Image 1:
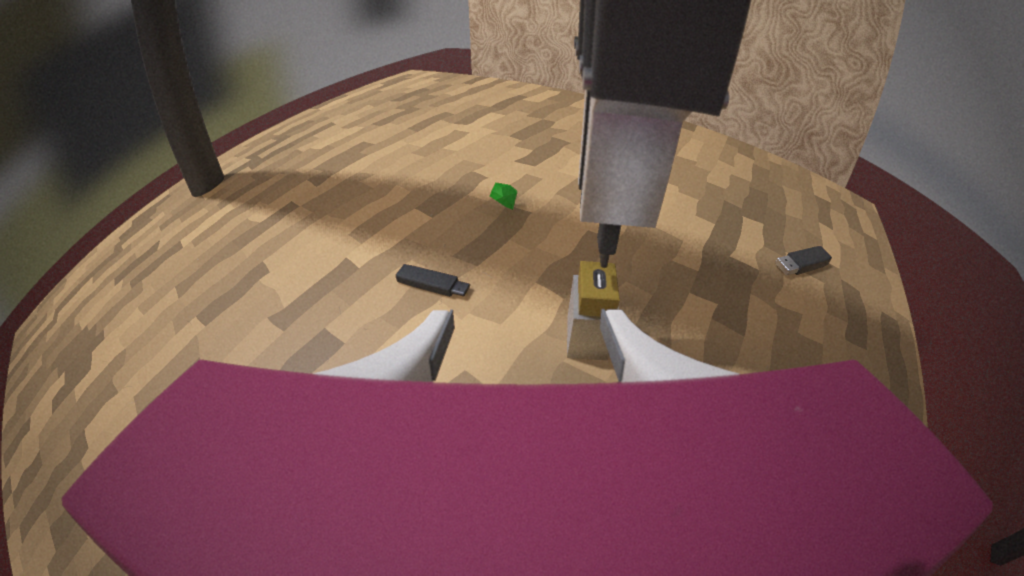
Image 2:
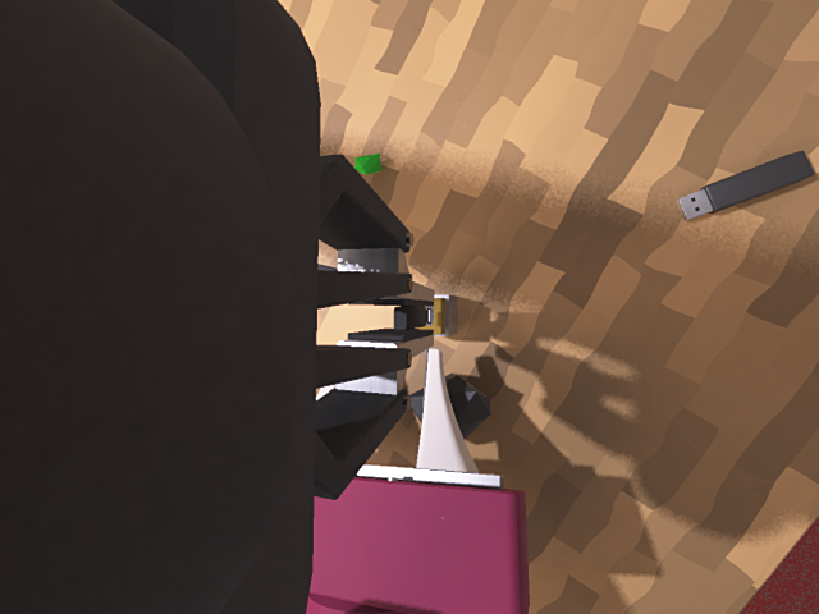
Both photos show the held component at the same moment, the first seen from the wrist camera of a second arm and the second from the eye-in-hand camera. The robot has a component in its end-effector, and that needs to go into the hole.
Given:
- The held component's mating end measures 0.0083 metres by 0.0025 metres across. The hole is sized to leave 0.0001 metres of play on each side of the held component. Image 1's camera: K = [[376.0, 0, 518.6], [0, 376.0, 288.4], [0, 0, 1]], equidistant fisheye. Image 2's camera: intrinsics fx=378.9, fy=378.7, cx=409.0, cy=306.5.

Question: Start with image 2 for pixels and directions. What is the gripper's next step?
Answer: It's lined up and straight, so push it straight in.

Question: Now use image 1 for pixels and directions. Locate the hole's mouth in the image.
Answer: (599, 278)

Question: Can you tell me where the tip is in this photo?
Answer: (603, 260)

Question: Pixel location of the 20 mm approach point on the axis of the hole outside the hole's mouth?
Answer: (608, 236)

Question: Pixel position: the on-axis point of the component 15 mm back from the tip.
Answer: (609, 227)

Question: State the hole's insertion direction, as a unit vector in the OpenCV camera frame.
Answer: [0.00, 0.70, 0.72]

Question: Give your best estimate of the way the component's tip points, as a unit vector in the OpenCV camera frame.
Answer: [0.01, 0.70, 0.71]

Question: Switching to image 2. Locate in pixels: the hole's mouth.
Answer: (429, 315)

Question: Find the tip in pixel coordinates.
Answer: (424, 316)

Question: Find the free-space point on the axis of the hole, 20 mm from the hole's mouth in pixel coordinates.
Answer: (418, 316)

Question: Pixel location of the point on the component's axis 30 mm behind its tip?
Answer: (406, 317)

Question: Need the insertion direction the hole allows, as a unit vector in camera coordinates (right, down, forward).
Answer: [0.31, 0.00, 0.95]

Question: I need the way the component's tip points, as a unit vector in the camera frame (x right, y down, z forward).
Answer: [0.31, 0.00, 0.95]

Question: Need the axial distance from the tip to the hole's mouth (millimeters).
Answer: 9 mm

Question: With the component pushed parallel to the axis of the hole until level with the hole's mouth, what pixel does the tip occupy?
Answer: (429, 315)

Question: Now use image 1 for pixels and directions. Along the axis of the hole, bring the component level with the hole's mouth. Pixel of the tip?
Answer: (599, 278)

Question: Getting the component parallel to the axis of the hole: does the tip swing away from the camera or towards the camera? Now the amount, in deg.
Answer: 0°
